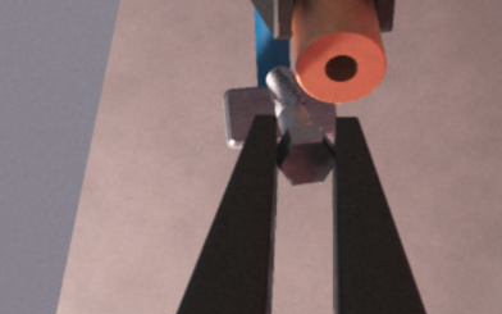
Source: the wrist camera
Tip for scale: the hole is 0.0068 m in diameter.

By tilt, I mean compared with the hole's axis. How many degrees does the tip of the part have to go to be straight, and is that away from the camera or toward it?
9.4°, toward the camera

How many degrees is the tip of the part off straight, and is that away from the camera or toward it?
9.4°, away from the camera

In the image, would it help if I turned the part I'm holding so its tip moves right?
Yes
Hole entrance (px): (341, 68)
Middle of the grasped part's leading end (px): (280, 78)
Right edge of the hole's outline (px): (358, 66)
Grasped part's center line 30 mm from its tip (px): (306, 159)
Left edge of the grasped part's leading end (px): (266, 81)
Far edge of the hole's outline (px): (342, 82)
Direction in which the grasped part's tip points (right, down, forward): [-0.20, -0.50, 0.85]
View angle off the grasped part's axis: 28.7°
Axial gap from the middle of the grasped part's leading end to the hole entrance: 0.7 mm
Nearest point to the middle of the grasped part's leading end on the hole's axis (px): (341, 70)
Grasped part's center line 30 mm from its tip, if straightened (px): (286, 184)
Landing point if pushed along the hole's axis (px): (280, 76)
